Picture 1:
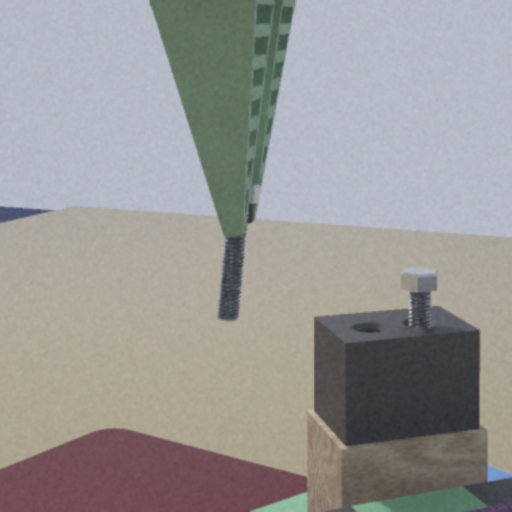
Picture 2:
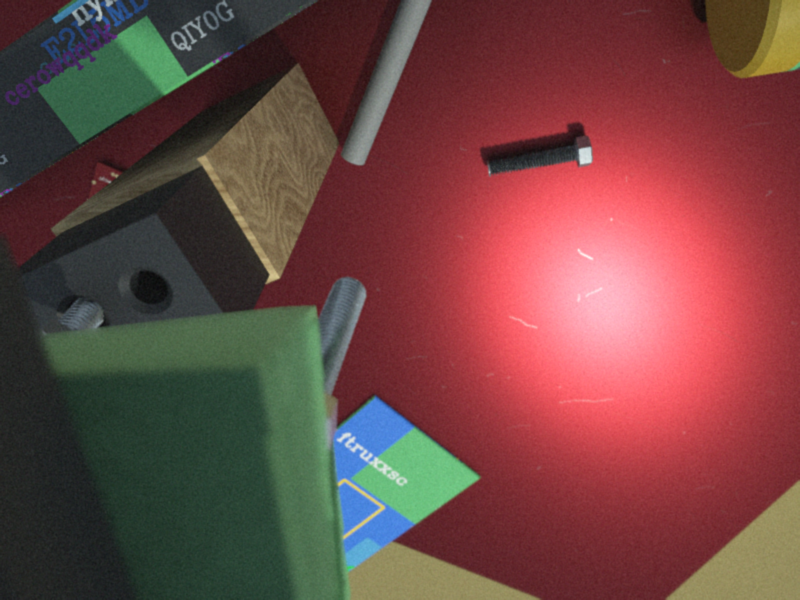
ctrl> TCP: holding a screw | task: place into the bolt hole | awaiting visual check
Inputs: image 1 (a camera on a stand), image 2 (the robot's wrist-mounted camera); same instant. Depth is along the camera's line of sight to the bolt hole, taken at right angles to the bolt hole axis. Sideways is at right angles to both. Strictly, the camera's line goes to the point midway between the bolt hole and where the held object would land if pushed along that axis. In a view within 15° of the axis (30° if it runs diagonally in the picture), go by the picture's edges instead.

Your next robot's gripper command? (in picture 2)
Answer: Tilt the screw's rear end 3° right and 5° towards the camera, pivoting on its tip. Shift the screw 31.0 mm left and 19.7 mm away from the camera. Then push it straight in.
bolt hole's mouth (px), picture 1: (369, 327)
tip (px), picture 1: (227, 318)
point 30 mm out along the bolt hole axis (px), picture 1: (369, 211)
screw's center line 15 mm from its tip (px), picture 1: (233, 261)
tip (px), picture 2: (349, 291)
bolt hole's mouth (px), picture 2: (145, 291)
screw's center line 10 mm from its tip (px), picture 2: (336, 323)
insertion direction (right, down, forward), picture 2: [0.04, -0.49, 0.87]
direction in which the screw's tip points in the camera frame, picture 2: [0.14, -0.52, 0.84]
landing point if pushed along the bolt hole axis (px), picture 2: (350, 286)
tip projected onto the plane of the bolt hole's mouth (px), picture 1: (227, 325)
